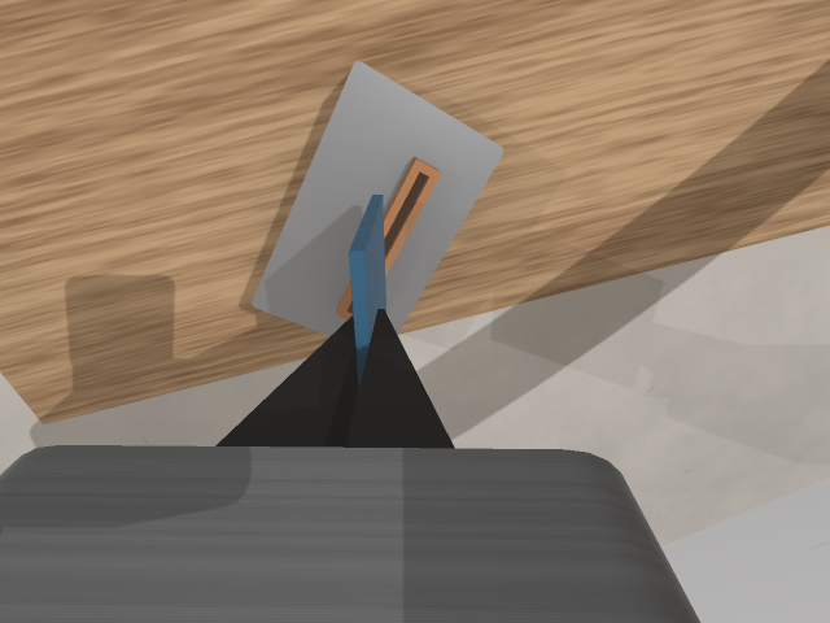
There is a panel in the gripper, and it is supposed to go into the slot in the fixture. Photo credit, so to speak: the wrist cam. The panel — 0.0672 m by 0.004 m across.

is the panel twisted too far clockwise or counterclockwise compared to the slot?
counterclockwise
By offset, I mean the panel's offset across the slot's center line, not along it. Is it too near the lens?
No
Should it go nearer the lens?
Yes
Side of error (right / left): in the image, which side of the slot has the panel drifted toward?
Left
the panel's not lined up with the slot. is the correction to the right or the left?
to the right
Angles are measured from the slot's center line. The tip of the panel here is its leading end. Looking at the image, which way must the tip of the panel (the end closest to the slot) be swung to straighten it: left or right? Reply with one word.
left
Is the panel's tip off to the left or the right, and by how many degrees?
The right, 8°
